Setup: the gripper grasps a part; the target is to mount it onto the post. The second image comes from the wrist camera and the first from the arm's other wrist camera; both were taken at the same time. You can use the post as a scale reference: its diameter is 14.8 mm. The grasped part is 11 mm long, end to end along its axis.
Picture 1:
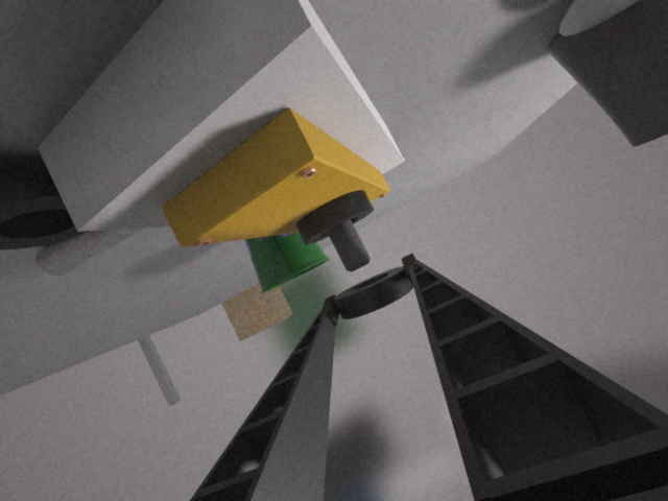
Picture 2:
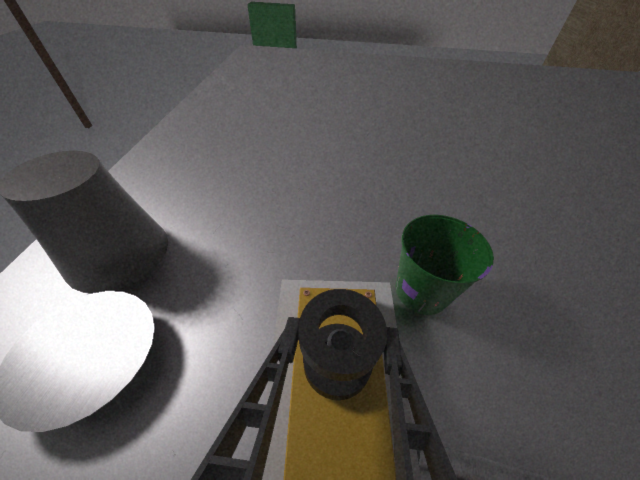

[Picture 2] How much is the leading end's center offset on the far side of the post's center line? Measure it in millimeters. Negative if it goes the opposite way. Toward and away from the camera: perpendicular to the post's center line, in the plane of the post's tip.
-1.7
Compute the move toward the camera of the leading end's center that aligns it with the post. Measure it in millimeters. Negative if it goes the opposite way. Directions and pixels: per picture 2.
-1.7
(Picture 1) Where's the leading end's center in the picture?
(368,282)
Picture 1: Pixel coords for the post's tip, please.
(360,267)
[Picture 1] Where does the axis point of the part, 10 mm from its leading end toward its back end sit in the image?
(376,299)
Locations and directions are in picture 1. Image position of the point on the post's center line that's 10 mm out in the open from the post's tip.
(368,283)
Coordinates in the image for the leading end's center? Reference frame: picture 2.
(340,336)
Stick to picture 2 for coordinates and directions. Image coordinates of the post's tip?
(341,340)
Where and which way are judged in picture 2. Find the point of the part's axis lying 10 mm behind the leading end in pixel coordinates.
(342,328)
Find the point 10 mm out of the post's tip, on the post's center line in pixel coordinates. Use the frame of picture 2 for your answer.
(342,332)
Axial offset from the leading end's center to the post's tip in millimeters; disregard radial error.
9.2 mm
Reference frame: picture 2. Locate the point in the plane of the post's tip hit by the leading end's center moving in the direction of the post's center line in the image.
(339,343)
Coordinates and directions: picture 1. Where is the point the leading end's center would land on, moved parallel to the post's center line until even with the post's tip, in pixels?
(360,267)
